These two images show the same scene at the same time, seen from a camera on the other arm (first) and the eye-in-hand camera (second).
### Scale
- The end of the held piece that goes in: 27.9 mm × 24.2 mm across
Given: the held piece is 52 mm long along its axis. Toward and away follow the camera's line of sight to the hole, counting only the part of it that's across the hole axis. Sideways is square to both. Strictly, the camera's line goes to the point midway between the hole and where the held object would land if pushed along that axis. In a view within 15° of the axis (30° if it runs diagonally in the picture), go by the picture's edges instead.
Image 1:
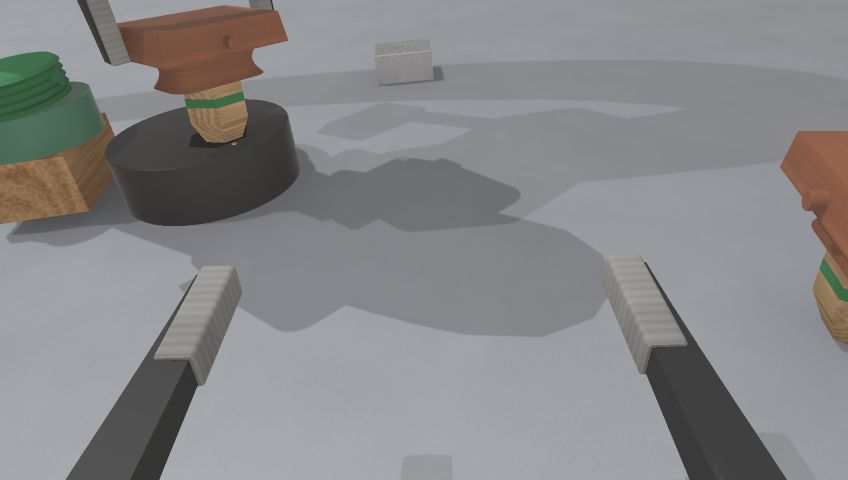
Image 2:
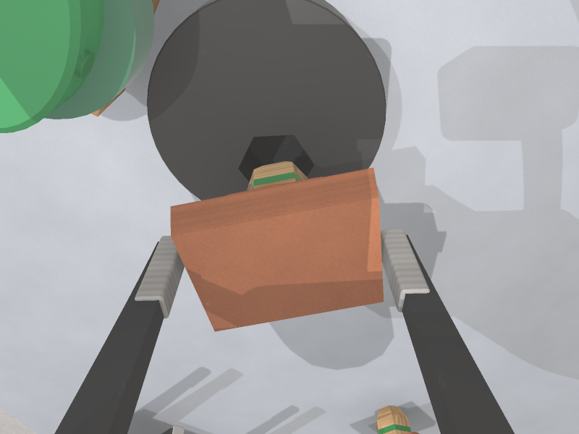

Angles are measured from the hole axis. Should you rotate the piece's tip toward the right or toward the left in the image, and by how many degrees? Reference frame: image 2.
Toward the right, 4°

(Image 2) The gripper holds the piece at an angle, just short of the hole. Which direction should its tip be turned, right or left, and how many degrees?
Right, 4 degrees

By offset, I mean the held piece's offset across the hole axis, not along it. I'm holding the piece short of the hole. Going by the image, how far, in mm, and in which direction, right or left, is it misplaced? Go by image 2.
0.9 mm, right

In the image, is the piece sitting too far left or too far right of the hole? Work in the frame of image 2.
Right

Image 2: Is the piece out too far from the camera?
Yes

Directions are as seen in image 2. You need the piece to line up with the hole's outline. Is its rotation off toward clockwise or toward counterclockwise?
It's off toward counterclockwise.

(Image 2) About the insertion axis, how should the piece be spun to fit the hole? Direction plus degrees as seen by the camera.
CW 7°
